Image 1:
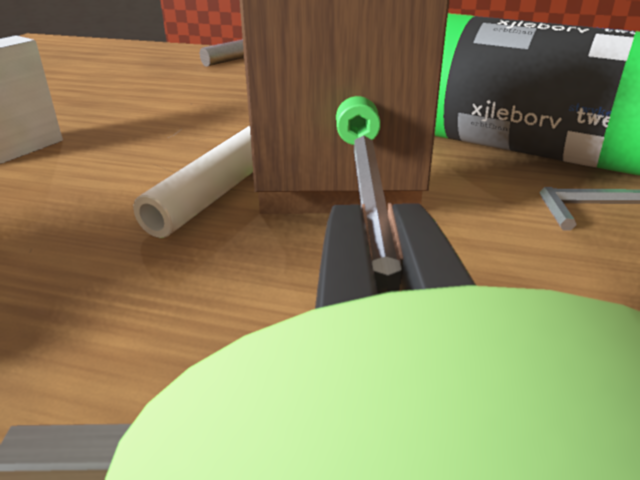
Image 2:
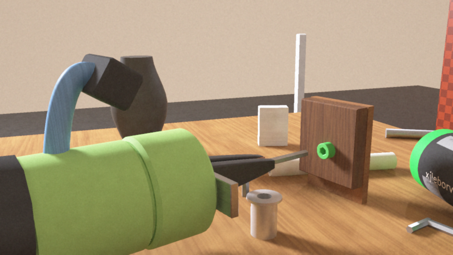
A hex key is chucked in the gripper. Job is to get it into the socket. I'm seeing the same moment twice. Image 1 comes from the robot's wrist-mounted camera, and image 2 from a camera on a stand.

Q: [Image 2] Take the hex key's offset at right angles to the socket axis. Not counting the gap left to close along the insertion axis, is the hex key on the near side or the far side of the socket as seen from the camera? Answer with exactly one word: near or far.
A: near
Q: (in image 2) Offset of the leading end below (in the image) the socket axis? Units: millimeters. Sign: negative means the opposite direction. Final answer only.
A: -2
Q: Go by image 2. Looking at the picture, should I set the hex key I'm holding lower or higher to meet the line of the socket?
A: lower
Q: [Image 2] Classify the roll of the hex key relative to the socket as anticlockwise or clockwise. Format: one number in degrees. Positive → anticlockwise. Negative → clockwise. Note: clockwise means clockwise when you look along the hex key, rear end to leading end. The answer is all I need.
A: 0.9
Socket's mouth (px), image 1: (358, 125)
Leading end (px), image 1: (363, 144)
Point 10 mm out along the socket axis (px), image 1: (360, 137)
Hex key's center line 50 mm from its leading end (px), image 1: (379, 238)
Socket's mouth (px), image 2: (322, 151)
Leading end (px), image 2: (306, 153)
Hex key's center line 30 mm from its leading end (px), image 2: (279, 159)
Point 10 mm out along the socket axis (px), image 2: (314, 153)
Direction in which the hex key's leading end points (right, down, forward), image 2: [0.82, -0.14, 0.56]
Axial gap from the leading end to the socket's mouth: 20 mm
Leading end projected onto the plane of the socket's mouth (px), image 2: (322, 148)
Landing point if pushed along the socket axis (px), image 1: (359, 118)
